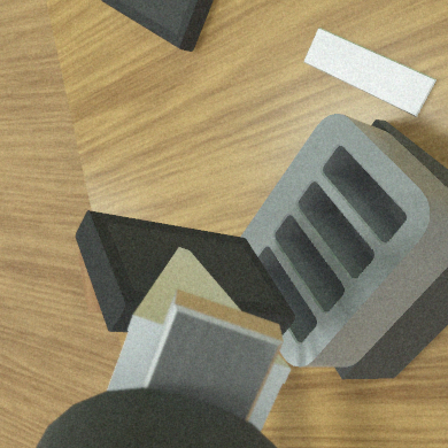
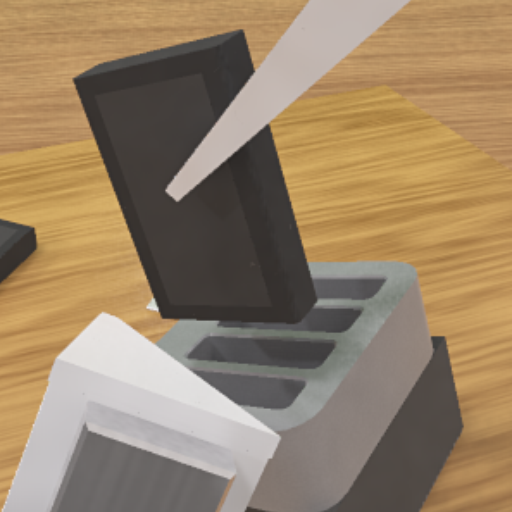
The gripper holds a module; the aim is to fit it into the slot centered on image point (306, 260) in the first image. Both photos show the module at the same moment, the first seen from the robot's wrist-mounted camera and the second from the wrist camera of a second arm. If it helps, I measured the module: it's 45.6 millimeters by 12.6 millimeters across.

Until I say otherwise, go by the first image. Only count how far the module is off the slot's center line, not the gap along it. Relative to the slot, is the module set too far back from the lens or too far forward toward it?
Too far back from the lens, 2.3 mm.

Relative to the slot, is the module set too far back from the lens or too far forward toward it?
Too far back from the lens, 2.3 mm.

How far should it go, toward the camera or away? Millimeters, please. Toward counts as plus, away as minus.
+2.3 mm

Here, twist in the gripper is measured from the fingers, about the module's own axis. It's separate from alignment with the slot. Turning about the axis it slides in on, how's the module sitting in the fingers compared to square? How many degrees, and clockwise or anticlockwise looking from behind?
17 degrees clockwise

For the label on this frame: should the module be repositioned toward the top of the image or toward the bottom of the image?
Top

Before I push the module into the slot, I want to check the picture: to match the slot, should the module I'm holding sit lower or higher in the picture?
higher

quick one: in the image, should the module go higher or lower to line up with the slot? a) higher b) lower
a
